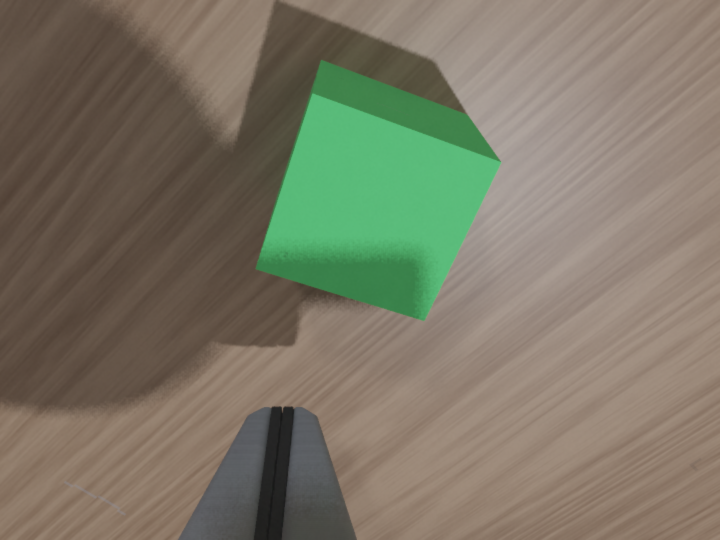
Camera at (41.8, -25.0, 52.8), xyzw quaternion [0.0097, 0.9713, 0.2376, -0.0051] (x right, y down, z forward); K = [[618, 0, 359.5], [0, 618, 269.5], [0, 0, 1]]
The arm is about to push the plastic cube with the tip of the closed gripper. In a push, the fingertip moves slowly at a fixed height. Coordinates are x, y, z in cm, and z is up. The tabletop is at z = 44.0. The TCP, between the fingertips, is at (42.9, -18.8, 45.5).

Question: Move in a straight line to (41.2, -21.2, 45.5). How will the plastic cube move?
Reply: It slides, and turns counterclockwise by about 20° (seen from above).

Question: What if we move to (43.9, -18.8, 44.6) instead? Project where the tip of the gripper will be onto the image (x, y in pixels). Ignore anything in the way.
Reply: (232, 379)

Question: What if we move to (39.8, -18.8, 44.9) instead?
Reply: (481, 384)

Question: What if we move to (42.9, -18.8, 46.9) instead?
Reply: (274, 484)
